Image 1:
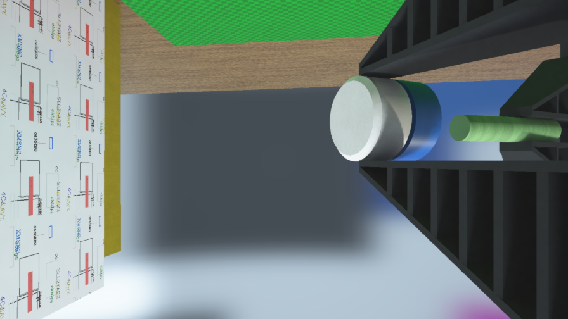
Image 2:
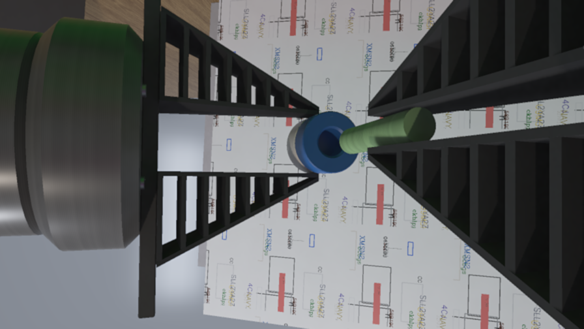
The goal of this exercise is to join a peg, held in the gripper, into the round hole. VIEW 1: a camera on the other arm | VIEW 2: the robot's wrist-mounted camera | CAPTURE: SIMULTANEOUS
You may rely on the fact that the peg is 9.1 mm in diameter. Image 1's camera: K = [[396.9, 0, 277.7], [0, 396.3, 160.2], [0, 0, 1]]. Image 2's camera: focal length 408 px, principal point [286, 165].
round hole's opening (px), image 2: [332, 142]
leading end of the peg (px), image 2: [351, 141]
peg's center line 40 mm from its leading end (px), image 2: [409, 127]
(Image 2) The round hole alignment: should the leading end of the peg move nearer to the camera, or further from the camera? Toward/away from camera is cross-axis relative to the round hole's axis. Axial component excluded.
further
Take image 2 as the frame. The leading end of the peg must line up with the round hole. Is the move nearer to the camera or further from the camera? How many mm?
further, 1.4 mm
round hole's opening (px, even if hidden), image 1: [411, 121]
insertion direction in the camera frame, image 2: [-0.28, 0.03, 0.96]
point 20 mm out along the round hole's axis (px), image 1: [455, 124]
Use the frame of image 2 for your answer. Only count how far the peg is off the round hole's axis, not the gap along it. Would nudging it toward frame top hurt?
No
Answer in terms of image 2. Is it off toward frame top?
No
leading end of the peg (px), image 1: [459, 127]
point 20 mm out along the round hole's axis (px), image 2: [354, 137]
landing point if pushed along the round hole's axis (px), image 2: [329, 145]
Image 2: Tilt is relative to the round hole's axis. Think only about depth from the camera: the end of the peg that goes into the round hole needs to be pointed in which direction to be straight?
Toward the camera
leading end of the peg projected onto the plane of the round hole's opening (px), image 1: [414, 125]
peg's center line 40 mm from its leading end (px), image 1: [539, 130]
